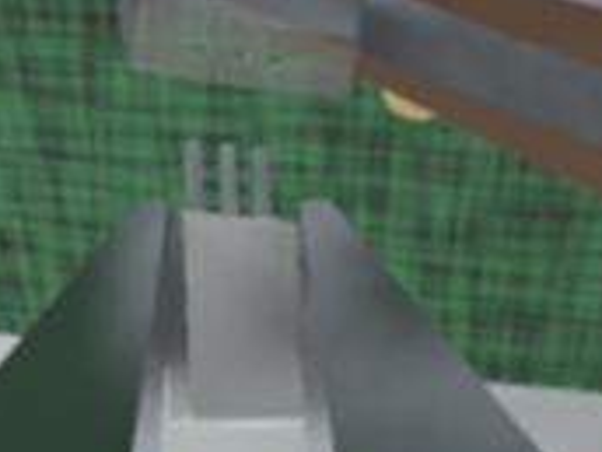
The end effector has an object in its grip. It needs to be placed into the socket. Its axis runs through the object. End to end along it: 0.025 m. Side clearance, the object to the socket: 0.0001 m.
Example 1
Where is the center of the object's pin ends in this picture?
(226, 145)

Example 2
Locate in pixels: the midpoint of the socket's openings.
(238, 55)

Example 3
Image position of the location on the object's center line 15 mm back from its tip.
(235, 305)

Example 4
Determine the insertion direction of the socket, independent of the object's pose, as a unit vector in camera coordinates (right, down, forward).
[0.14, -0.92, 0.37]

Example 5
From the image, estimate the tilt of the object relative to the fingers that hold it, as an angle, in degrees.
45.6

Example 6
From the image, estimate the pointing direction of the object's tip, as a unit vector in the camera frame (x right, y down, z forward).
[-0.06, -0.92, 0.38]

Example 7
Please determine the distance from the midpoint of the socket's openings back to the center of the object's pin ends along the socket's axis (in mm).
8.2

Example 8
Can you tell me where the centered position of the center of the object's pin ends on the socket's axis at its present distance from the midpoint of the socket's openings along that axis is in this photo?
(225, 137)

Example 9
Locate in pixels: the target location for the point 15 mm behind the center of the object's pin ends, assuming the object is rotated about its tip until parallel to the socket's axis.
(200, 304)

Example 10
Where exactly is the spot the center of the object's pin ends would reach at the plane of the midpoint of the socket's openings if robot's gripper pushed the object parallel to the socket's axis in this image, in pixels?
(239, 64)

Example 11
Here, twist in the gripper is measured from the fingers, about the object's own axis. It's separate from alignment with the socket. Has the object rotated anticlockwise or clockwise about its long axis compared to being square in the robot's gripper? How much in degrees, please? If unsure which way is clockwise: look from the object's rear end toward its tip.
27.3 degrees clockwise

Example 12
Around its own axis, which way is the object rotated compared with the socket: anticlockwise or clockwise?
clockwise

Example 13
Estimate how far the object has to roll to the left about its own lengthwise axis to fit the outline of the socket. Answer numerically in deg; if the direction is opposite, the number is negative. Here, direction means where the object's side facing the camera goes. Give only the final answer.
27.5
